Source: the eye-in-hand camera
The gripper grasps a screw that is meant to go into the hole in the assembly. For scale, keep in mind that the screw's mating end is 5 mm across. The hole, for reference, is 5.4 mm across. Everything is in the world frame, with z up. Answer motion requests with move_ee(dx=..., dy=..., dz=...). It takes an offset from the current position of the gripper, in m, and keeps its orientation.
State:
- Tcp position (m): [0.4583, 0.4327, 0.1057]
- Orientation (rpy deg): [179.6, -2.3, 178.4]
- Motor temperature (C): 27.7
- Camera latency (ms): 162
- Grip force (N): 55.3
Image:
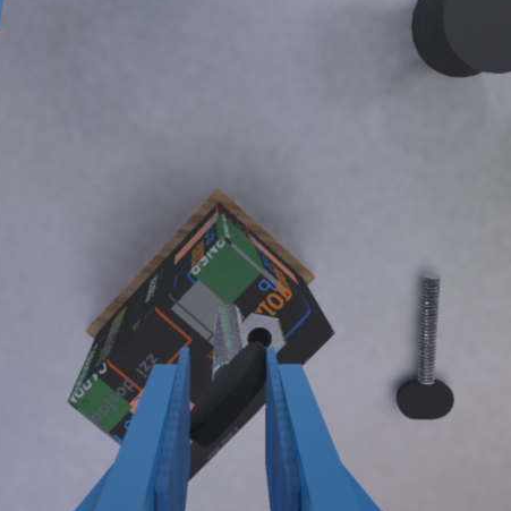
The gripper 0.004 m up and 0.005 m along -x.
move_ee(dx=-0.0050, dy=0.0000, dz=0.0040)
